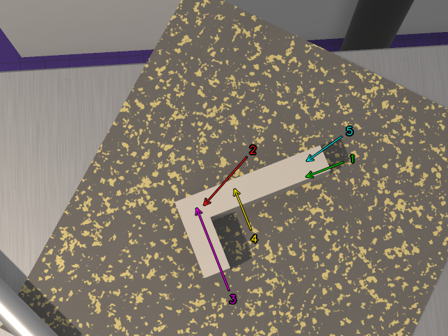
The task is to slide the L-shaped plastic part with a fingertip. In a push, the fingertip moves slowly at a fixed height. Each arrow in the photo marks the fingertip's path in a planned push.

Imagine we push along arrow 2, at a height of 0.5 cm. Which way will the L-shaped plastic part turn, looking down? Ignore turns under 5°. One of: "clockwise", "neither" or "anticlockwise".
anticlockwise
